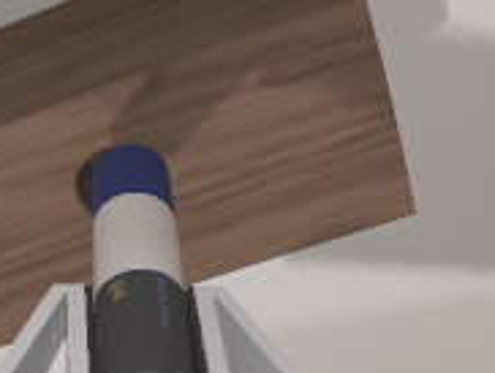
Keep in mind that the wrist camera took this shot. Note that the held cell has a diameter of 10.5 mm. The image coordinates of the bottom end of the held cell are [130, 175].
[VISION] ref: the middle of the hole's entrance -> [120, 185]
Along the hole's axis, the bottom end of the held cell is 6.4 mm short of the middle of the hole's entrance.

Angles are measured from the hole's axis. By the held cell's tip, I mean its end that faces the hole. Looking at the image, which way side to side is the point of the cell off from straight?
Right
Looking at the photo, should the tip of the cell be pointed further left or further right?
It should be pointed further left.
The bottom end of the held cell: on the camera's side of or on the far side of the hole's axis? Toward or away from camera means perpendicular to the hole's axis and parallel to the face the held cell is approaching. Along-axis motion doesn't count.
Camera's side
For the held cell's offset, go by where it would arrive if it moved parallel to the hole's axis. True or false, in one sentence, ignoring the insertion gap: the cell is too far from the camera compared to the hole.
False, it is not too far from the camera.
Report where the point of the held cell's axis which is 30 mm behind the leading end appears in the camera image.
[141, 316]
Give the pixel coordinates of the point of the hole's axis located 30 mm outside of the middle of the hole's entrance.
[135, 317]
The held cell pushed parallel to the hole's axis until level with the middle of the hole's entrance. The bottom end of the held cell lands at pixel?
[127, 152]
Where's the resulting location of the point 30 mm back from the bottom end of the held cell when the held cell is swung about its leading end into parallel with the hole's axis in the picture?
[149, 316]
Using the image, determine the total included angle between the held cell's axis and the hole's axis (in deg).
2 degrees
